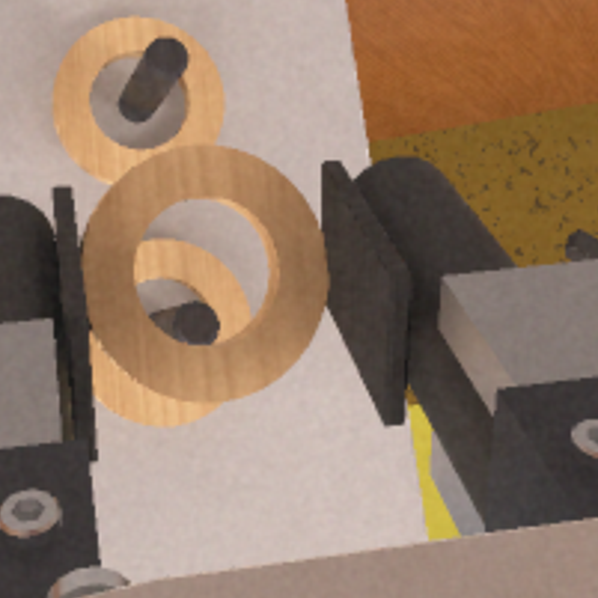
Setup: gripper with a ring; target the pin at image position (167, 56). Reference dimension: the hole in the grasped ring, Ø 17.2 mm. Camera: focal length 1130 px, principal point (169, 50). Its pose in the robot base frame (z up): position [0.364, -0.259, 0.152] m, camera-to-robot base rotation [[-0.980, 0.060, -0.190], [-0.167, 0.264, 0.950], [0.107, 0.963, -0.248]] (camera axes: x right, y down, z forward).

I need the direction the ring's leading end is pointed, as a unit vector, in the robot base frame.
[0.02, 1.00, -0.07]
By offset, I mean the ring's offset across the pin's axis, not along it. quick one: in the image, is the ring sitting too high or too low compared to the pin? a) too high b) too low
b
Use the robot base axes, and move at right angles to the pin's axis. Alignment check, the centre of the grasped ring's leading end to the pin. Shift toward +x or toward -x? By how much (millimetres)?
3.5 mm -x
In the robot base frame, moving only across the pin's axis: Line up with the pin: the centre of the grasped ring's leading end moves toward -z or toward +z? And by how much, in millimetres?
32.4 mm -z
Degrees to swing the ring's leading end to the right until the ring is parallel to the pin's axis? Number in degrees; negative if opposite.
1
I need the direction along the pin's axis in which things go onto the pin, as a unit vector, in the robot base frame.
[0.00, 1.00, 0.00]
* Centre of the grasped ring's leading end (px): (199, 271)
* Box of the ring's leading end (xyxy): [76, 149, 317, 399]
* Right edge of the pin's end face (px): (184, 57)
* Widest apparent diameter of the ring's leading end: 251 px
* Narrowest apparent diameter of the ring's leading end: 239 px
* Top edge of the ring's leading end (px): (200, 148)
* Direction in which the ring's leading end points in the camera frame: [-0.19, 0.20, 0.96]
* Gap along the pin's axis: 22.4 mm
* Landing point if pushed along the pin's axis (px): (168, 283)
